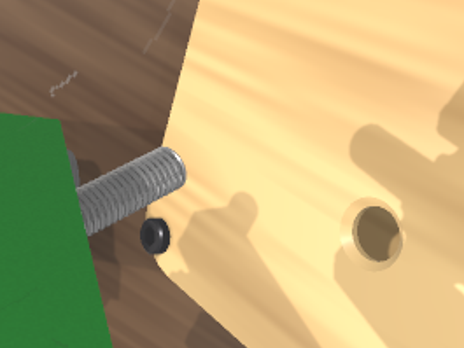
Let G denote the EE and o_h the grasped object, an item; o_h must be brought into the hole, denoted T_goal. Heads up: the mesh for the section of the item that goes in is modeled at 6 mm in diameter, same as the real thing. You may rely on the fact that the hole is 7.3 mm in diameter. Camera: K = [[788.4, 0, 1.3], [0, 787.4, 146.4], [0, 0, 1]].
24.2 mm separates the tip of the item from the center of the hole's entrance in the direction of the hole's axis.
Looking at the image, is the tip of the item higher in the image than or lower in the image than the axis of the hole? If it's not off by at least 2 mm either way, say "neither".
Higher

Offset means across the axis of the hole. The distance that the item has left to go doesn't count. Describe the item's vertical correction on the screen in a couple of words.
Move it down
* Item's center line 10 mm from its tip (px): (112, 197)

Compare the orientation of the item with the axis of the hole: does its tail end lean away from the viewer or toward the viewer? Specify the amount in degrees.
1 degree toward
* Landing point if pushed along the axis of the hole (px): (308, 166)
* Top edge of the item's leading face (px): (163, 146)
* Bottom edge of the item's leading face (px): (178, 187)
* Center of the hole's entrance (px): (370, 234)
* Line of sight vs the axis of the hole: 40 degrees

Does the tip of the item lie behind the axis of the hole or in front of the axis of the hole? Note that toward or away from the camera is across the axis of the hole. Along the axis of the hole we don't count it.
Behind
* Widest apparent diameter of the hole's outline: 57 px
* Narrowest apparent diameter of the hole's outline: 47 px
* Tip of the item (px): (171, 166)
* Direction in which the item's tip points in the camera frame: [0.82, -0.36, 0.44]
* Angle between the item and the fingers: 55 degrees
